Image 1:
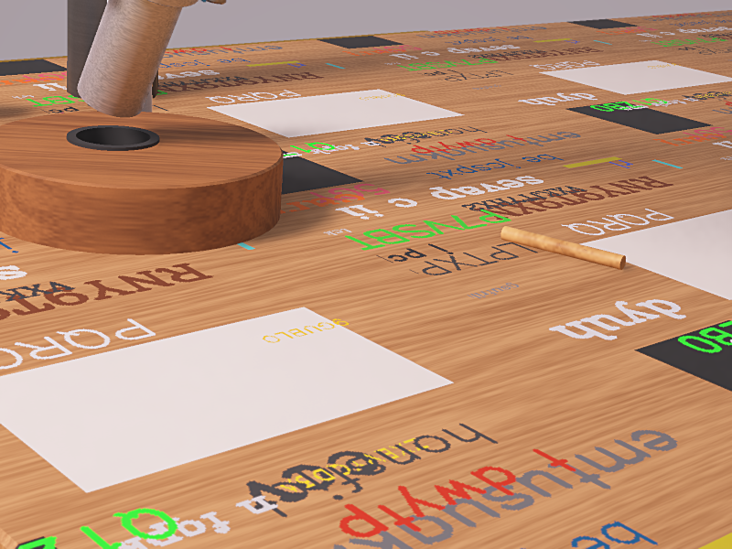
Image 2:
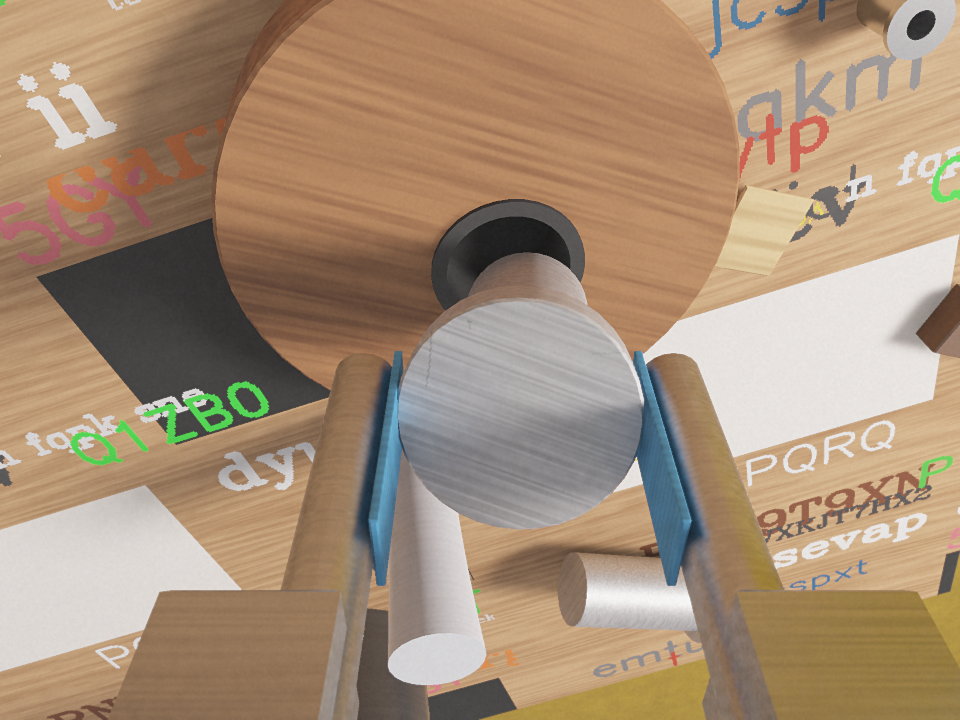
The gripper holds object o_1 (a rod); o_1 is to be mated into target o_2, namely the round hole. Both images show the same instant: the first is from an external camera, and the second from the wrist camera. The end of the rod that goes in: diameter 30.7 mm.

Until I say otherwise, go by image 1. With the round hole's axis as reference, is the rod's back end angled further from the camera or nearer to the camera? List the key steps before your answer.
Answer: If it were straight, the rod would be seen about 78° from end-on
It's seen about 59° from end-on
Its back end leans 78 - 59 = 19° nearer to the camera, so its tip points further from the camera
Answer: Nearer
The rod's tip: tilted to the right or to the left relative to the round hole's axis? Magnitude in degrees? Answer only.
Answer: Left, 17°
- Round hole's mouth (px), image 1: [113, 136]
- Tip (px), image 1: [110, 97]
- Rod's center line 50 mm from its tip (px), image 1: [145, 4]
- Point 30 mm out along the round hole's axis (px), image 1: [114, 71]
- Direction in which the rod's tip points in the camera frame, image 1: [-0.41, 0.74, 0.54]
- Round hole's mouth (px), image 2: [509, 271]
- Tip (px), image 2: [526, 312]
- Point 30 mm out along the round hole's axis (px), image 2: [529, 340]
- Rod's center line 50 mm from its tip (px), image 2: [521, 376]
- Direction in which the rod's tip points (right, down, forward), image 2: [0.08, -0.30, 0.95]
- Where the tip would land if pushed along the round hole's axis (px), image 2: [514, 272]
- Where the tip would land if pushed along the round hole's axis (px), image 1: [109, 136]
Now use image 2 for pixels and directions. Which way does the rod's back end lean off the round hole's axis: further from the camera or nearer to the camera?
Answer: Nearer
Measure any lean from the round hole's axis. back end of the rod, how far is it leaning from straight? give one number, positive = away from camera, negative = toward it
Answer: -25°
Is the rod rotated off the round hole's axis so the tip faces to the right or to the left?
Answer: Right
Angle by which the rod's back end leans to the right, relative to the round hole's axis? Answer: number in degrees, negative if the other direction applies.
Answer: -5
